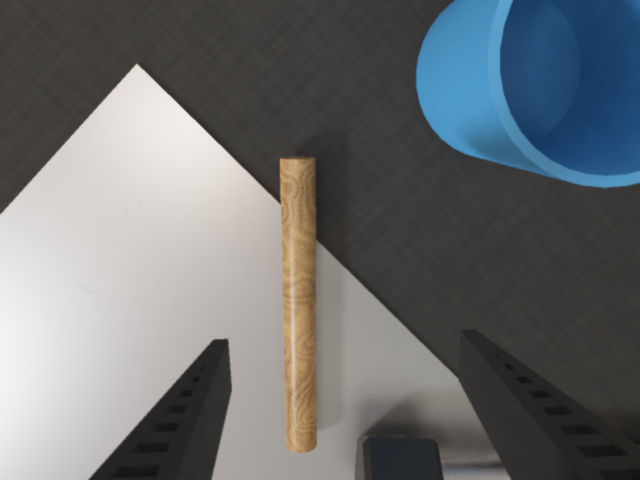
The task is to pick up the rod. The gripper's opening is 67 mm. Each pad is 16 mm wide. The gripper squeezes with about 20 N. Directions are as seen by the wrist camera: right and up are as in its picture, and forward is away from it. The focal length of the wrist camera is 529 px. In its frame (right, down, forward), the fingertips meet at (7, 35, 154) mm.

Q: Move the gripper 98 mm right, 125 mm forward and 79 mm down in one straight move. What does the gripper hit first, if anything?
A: The dumbbell

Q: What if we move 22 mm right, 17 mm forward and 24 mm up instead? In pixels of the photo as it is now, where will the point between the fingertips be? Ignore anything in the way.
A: (409, 272)

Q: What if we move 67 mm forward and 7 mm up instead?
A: (337, 306)
